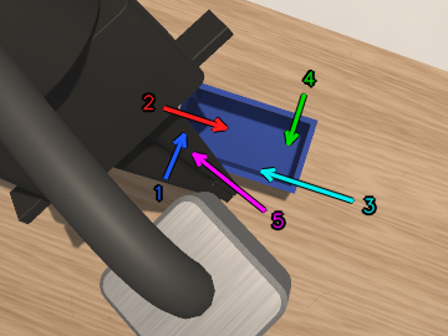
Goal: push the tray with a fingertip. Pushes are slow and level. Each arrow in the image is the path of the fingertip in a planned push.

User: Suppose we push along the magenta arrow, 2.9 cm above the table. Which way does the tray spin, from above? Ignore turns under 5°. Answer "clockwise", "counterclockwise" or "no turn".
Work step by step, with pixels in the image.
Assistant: The push goes from [264, 210] to [194, 154].
In the image, it goes mostly left.
The center of mass is at [244, 136].
The push's line passes below the center of mass.
Pushing left, below the center of mass, turns it clockwise.
Answer: clockwise
